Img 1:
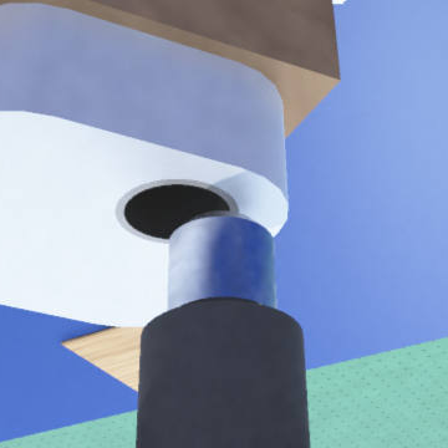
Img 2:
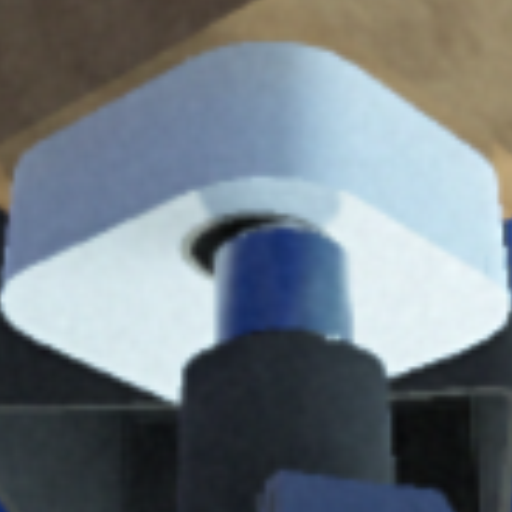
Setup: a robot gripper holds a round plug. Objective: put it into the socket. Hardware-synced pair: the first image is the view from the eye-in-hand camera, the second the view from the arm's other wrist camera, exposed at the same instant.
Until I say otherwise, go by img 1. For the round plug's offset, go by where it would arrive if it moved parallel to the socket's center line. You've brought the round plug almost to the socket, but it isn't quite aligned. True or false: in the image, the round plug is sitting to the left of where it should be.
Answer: False
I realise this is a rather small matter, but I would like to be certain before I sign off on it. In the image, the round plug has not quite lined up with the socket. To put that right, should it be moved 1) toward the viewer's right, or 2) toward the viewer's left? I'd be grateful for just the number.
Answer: 2
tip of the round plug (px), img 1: [221, 229]
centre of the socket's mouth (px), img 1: [177, 212]
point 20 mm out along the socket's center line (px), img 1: [173, 370]
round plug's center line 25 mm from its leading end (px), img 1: [223, 436]
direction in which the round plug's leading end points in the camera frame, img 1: [-0.03, -0.73, 0.68]
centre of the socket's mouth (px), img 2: [257, 251]
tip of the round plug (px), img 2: [282, 245]
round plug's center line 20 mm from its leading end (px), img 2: [285, 439]
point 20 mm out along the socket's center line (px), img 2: [257, 438]
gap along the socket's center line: 2.2 mm
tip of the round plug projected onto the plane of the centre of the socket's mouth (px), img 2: [282, 226]
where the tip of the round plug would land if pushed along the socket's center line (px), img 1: [221, 214]
